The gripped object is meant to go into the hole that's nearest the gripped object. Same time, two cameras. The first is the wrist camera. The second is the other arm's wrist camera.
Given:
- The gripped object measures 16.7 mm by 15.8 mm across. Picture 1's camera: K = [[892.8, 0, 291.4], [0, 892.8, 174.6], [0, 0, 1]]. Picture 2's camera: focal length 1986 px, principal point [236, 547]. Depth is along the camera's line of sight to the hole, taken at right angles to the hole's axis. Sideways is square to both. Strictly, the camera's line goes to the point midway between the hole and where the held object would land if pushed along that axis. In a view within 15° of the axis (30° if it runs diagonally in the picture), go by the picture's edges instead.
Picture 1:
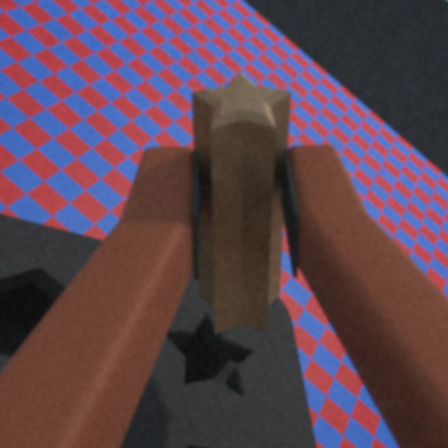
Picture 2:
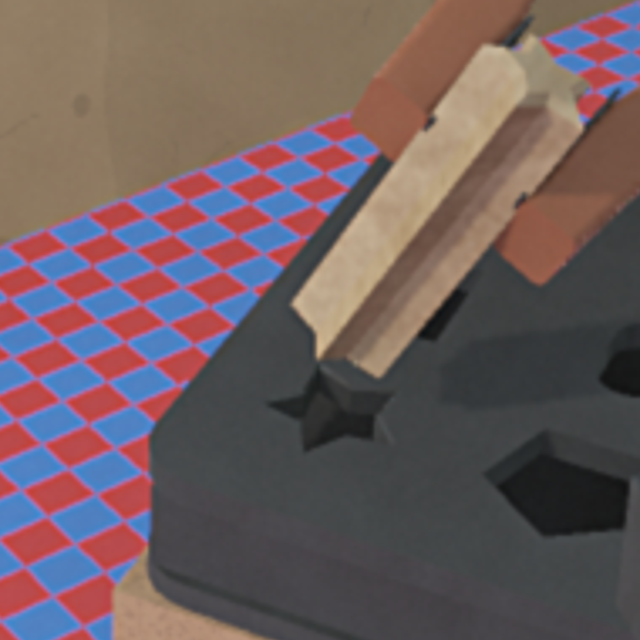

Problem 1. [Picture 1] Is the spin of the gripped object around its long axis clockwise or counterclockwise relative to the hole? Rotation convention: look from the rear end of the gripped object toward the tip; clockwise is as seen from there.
Clockwise
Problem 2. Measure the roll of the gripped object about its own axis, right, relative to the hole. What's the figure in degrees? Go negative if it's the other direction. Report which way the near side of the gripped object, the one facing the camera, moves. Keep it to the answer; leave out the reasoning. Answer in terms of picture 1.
-4
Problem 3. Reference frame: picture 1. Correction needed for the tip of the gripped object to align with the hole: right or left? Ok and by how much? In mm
0.5 mm right
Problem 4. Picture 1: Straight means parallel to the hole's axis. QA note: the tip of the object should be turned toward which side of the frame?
Left
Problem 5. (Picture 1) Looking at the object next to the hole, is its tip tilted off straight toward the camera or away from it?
Its tip is tilted off away from the camera.
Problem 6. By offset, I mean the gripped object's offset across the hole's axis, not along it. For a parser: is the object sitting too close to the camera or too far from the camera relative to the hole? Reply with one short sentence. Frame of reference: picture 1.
It is too far from the camera.
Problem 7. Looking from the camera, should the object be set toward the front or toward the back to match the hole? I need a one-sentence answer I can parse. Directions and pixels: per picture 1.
It should be set toward the front.
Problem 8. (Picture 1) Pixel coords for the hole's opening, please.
[210, 354]
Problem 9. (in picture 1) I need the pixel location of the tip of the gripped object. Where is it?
[239, 309]
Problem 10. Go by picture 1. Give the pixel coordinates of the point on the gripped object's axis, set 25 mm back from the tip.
[240, 222]
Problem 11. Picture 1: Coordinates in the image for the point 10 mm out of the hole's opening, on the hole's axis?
[231, 324]
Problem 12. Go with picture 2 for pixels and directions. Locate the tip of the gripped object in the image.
[339, 337]
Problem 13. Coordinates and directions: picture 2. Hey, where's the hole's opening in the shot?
[335, 409]
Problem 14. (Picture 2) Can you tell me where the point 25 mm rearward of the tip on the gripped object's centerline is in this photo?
[427, 225]
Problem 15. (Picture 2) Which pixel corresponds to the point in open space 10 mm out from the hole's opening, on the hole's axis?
[340, 355]
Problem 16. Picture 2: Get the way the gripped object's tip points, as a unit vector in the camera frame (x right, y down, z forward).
[-0.45, 0.54, 0.71]
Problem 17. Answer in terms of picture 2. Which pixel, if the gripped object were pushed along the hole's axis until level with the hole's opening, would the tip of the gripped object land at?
[333, 412]
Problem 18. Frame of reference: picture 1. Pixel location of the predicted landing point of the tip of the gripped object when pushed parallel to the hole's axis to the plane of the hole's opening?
[210, 350]
